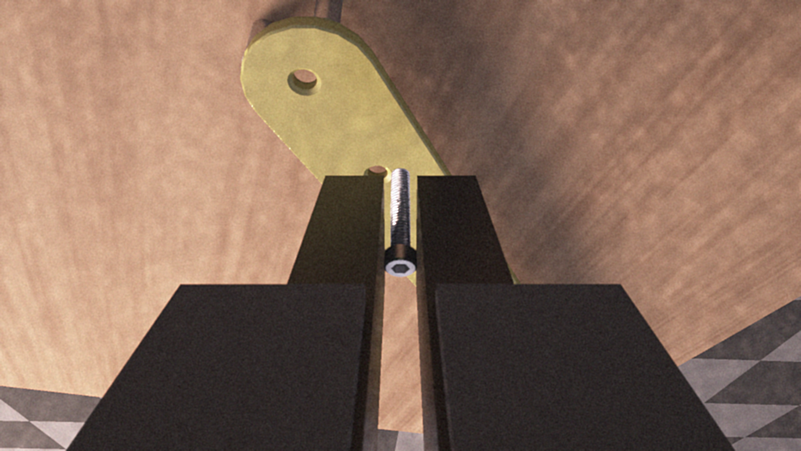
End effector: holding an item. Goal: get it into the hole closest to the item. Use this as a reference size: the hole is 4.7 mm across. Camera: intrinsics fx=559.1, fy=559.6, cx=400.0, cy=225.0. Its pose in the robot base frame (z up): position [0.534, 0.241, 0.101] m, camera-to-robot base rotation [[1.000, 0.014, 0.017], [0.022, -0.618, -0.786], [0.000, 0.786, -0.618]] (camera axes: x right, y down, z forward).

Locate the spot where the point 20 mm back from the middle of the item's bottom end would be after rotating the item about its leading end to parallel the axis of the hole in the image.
[400, 251]
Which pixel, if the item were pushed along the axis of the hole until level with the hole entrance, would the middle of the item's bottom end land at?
[400, 155]
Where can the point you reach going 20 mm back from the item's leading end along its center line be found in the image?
[400, 251]
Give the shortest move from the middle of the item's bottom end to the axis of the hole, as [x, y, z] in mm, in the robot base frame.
[-5.0, -6.3, 0.0]
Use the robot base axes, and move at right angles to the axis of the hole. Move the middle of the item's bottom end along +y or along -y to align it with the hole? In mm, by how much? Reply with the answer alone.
-y, 6.3 mm
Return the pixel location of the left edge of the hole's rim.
[367, 175]
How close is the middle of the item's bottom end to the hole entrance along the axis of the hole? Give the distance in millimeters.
5.3 mm
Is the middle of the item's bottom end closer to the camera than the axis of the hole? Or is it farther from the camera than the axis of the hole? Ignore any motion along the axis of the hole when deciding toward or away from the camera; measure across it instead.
closer
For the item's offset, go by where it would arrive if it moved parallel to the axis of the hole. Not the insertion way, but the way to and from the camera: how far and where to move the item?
6.3 mm farther from the camera
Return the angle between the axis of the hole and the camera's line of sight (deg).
47°
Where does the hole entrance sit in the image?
[377, 175]
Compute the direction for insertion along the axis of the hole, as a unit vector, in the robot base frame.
[0.00, 0.00, -1.00]
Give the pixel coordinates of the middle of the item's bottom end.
[400, 173]
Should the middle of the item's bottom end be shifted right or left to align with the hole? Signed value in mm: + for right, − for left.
-5.0
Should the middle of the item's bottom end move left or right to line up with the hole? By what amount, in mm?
left, 5.0 mm
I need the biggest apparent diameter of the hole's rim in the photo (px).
21 px
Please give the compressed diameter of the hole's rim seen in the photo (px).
14 px
